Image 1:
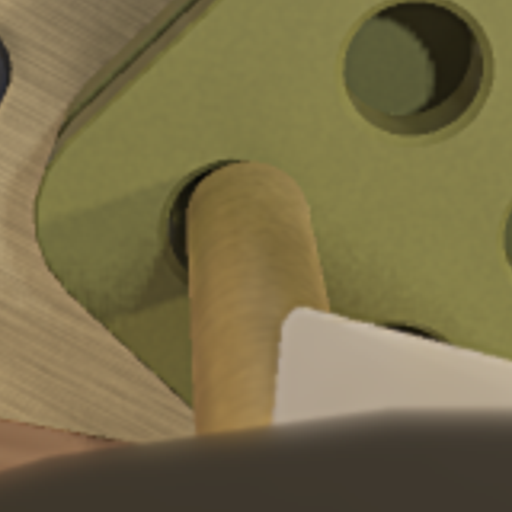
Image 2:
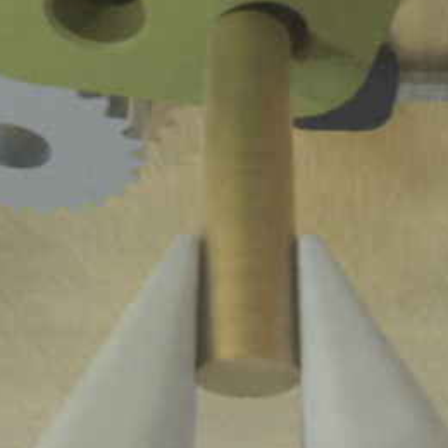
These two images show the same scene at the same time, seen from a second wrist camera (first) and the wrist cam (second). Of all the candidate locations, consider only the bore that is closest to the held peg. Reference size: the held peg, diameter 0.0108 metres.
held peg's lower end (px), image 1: (247, 217)
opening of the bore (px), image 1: (234, 231)
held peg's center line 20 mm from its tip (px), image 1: (261, 327)
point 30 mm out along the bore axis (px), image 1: (235, 382)
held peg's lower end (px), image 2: (248, 42)
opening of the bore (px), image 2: (263, 39)
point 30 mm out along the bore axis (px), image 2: (255, 244)
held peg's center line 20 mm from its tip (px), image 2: (248, 166)
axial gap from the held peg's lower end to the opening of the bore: 1 mm
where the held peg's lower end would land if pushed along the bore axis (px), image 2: (248, 39)
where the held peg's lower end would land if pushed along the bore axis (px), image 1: (247, 215)

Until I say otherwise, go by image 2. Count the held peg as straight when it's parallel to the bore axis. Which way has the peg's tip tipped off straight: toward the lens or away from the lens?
Away from the lens, by 4.7°.

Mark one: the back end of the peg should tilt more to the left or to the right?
left

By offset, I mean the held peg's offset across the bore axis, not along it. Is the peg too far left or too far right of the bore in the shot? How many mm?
Left, 2 mm

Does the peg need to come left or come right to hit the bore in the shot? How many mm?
Right, 2 mm

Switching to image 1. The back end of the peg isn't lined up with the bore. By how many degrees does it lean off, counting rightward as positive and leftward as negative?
+2.4°

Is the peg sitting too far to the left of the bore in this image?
No
